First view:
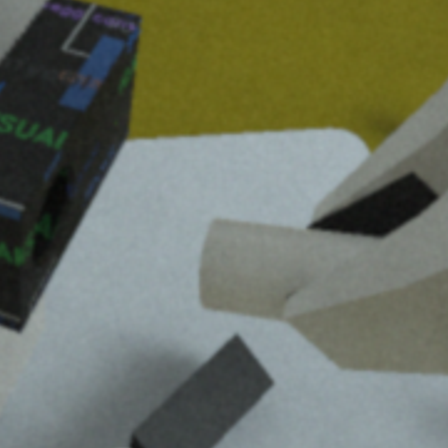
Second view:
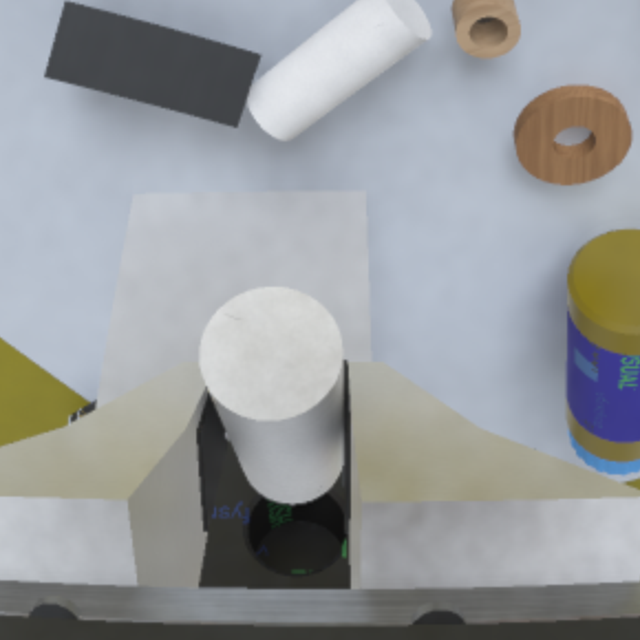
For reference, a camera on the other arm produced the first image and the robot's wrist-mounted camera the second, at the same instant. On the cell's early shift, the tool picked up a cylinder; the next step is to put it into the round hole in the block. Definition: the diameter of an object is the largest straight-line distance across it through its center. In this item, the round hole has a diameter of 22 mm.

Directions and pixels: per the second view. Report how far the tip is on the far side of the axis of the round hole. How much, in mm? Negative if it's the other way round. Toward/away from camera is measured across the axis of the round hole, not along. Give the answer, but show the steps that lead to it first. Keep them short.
The second view: tip at [292, 453], round hole at [296, 525]
The first view: tip at [211, 263], round hole at [54, 215]
Let g be the gap along the axis, d the offset away from the second view's camera, and s the offset to the right in the second view
s ≈ 0.3 mm
In the second view it looks 13.5 mm out along the axis: 0.41 g + 0.91 d = 13.5
In the first view it looks 34.5 mm out along the axis: 0.97 g + 0.2 d - 0.14 s = 34.5
Solving: g = 35.9 mm, d = -1.3 mm
So: -1.3
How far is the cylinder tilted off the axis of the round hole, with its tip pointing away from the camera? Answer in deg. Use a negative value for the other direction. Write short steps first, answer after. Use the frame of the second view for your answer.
If it were straight, the cylinder would be seen about 29° from end-on
It's seen about 16° from end-on
Its back end leans 29 - 16 = 13° toward the camera, so its tip points away from the camera
So: 13
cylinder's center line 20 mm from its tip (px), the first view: [309, 277]
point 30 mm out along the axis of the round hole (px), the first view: [184, 257]
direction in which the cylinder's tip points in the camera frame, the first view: [-0.91, -0.10, 0.41]
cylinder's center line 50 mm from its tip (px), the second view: [270, 353]
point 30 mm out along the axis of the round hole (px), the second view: [291, 461]
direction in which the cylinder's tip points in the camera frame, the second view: [0.02, 0.35, 0.94]
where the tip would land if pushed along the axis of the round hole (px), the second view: [298, 531]
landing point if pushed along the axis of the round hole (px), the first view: [53, 212]
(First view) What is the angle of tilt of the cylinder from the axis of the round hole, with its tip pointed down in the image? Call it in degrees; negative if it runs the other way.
10
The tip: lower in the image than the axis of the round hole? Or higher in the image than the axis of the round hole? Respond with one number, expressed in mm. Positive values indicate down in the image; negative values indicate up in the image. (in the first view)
-0.6
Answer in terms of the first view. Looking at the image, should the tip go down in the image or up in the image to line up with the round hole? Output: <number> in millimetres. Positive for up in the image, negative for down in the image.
-0.6
